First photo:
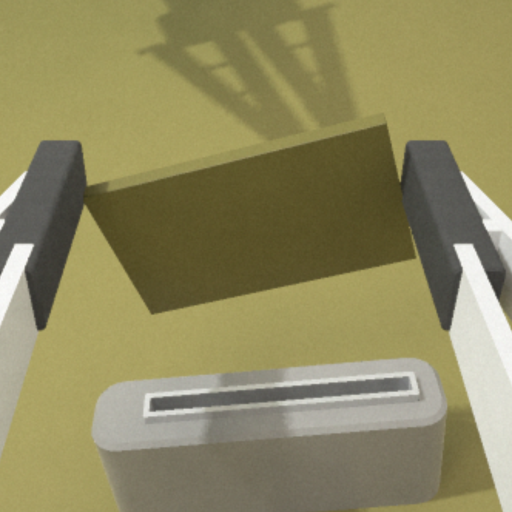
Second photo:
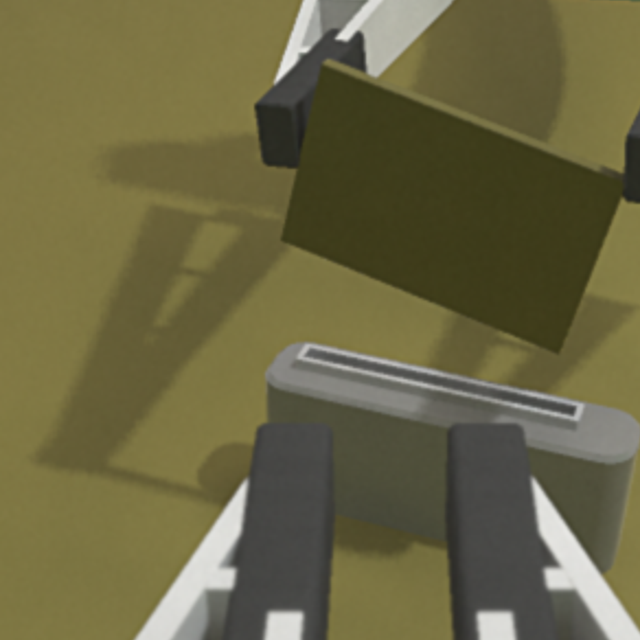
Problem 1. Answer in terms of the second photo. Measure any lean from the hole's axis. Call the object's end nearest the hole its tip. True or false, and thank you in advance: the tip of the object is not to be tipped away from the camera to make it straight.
False

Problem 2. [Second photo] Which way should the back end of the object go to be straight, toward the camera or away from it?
Toward the camera, by 2°.

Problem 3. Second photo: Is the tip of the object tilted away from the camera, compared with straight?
No

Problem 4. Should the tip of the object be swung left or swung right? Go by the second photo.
It should be swung right.

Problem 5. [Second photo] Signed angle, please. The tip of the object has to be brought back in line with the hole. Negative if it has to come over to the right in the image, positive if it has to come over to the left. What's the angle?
-12°

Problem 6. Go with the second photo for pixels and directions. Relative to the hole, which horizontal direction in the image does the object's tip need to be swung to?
Right

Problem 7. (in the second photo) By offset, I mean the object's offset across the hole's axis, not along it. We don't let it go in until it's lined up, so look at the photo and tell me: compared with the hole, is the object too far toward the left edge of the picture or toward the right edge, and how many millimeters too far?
Toward the left edge, 5.3 mm

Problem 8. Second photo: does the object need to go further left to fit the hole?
no

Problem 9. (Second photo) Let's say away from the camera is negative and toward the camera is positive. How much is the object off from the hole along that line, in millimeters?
+9.3 mm

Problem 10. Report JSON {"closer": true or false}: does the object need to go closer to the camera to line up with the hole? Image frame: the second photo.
{"closer": false}

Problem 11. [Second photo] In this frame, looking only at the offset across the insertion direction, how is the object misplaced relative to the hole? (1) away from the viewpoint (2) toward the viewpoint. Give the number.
2
